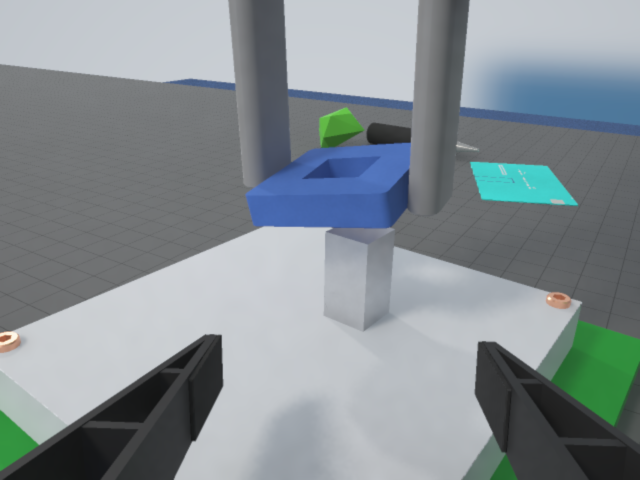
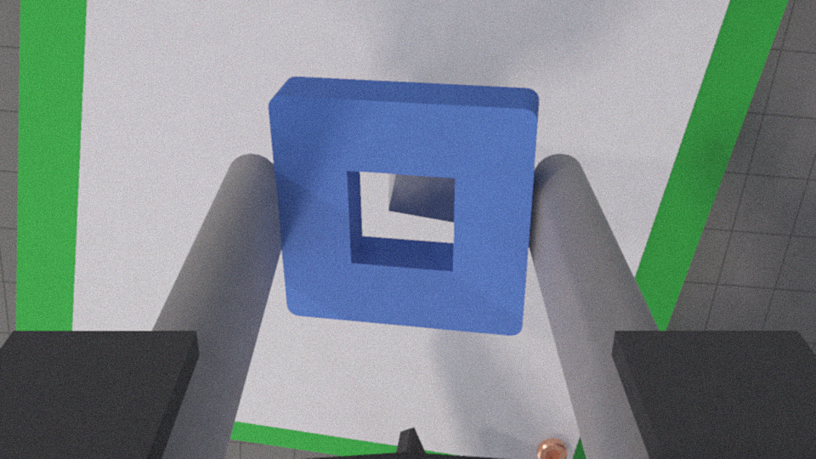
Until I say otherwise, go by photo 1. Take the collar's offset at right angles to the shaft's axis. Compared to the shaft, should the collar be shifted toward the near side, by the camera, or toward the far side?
Toward the near side, 2.3 mm.

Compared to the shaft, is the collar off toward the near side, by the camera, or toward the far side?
Toward the far side, 2.3 mm.

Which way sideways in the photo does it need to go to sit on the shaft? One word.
right

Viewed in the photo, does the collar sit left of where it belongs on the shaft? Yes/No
Yes

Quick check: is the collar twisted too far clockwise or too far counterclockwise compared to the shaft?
counterclockwise

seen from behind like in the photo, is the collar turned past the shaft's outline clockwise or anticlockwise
anticlockwise

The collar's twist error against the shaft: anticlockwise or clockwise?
The twist error is anticlockwise.

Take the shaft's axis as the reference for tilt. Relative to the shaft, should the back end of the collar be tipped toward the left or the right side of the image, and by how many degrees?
Toward the right side, 12 degrees
